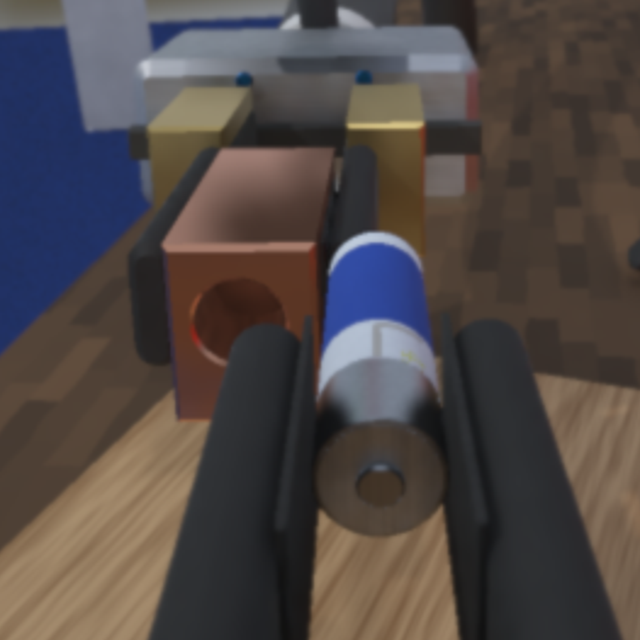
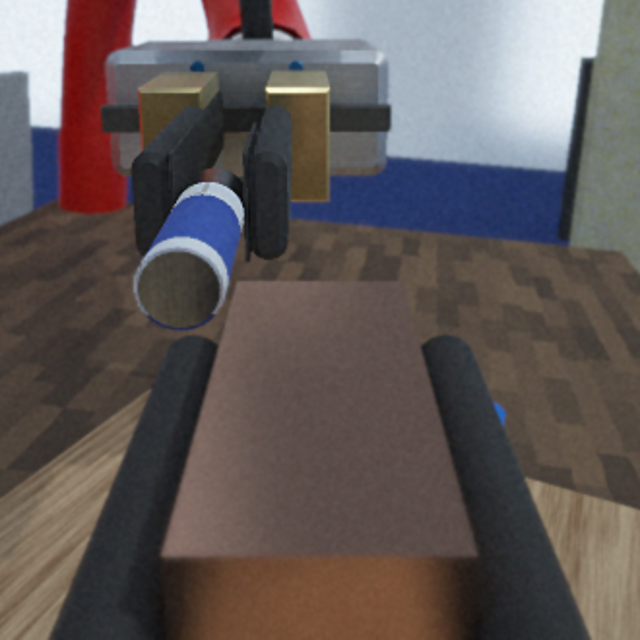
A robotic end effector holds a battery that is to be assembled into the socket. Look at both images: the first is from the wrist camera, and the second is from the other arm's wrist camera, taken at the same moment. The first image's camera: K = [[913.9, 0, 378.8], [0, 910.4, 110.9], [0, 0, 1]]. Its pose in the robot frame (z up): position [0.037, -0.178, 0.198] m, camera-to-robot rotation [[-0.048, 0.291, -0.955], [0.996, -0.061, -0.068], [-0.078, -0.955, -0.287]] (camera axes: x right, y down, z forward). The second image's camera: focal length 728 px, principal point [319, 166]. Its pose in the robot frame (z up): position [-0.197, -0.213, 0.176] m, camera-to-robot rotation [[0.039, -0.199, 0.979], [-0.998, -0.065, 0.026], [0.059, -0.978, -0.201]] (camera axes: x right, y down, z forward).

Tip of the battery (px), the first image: [376, 274]
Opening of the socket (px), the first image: [239, 323]
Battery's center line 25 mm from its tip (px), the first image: [377, 356]
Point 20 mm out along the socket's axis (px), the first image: [216, 390]
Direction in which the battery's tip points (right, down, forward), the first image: [-0.01, -0.25, 0.97]
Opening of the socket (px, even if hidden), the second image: [322, 359]
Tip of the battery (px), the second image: [179, 289]
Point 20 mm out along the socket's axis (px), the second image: [322, 304]
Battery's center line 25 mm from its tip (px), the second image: [200, 236]
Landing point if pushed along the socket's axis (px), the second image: [174, 300]
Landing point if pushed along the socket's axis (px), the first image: [376, 264]
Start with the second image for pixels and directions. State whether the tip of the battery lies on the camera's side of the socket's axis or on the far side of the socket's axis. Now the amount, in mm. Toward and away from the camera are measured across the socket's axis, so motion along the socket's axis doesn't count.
5.2 mm to the camera's side
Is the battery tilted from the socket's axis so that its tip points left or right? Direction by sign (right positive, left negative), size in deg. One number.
1
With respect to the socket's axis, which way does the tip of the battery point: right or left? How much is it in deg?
1 degree right
